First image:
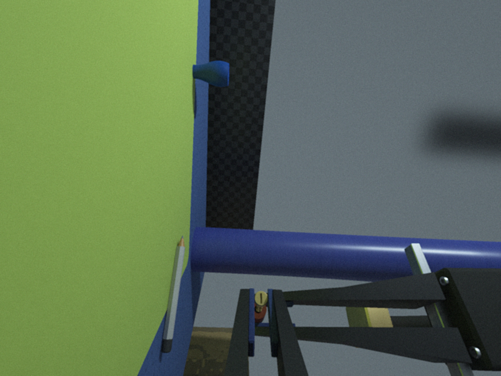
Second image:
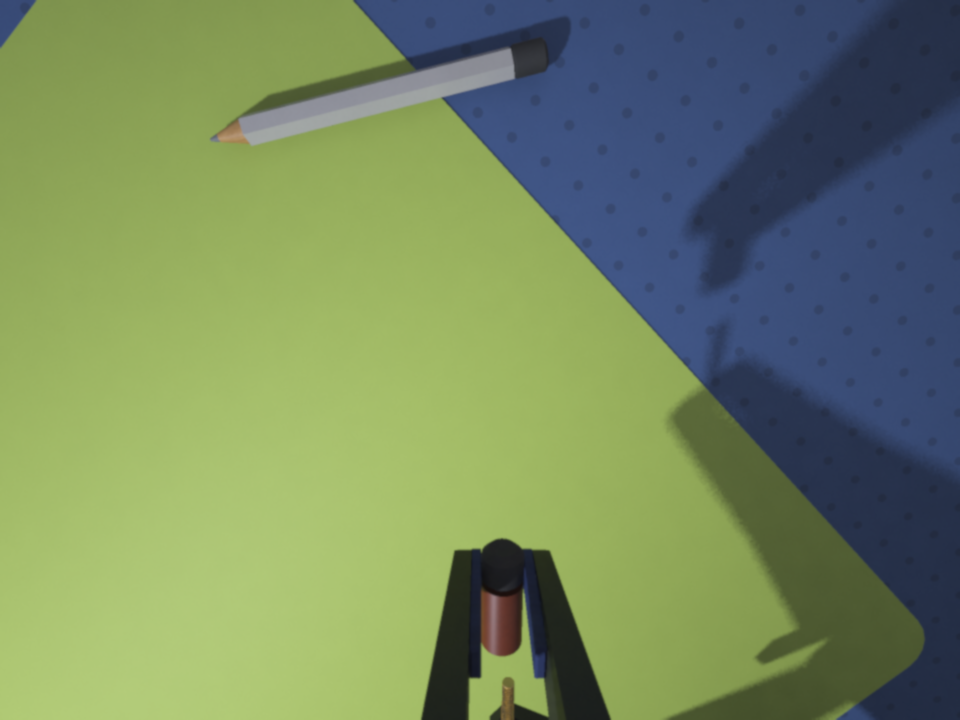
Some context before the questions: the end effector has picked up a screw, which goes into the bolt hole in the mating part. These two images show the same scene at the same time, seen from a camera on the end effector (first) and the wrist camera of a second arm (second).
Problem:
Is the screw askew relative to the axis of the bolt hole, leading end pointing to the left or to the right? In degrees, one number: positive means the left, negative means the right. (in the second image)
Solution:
0.0
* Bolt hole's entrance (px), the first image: [258, 309]
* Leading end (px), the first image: [259, 308]
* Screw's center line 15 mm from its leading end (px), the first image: [260, 302]
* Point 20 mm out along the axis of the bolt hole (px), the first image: [259, 301]
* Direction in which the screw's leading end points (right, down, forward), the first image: [-0.01, 0.59, 0.81]
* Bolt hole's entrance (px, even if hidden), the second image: [501, 638]
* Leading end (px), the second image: [508, 682]
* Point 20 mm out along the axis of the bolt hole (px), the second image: [500, 706]
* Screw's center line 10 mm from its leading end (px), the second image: [507, 715]
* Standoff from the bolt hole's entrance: 12.5 mm
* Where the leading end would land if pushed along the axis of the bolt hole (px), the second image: [509, 638]
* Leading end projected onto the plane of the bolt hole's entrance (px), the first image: [258, 312]
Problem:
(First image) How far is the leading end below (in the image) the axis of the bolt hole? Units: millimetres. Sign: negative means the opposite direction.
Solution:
1.8
